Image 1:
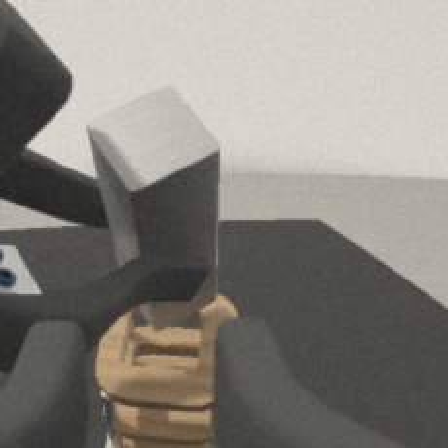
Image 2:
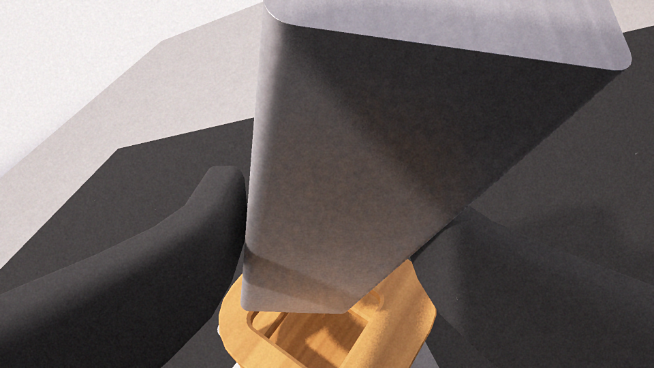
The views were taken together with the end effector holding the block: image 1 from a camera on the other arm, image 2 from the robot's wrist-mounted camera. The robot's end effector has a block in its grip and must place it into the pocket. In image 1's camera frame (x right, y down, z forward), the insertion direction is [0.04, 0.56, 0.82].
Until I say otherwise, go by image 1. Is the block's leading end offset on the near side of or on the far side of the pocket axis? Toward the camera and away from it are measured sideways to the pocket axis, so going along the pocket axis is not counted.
Far side
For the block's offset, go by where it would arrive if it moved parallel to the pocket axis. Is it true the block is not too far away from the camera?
No
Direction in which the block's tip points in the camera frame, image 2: [-0.19, 0.45, 0.88]
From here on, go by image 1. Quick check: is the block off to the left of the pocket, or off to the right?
It's off to the right.
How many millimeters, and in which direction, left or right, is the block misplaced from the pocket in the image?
3.0 mm, right
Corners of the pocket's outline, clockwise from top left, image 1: [132, 304], [203, 309], [196, 369], [121, 363]
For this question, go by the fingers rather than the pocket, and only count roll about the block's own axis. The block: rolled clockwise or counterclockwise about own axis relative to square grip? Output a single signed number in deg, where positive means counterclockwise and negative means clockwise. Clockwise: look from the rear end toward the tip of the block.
-1
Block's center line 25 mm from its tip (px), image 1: [165, 255]
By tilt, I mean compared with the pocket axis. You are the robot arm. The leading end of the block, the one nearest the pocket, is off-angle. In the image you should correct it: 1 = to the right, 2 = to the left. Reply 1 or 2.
2
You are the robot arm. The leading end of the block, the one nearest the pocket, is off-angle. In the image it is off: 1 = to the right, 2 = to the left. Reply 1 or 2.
1
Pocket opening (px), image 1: [163, 335]
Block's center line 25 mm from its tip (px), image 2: [312, 223]
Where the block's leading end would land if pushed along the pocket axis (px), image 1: [170, 321]
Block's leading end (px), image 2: [296, 259]
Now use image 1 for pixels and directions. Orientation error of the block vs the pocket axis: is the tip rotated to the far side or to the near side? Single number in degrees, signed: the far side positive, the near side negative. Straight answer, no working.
13
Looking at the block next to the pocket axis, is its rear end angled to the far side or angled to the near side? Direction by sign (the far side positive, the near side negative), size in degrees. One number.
-13
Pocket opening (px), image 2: [316, 308]
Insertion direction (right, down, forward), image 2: [0.00, 0.57, 0.82]
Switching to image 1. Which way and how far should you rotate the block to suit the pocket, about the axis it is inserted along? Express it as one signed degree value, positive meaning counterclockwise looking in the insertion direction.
-36°
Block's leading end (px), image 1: [169, 288]
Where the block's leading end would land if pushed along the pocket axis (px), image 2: [300, 289]
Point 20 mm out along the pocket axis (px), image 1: [161, 303]
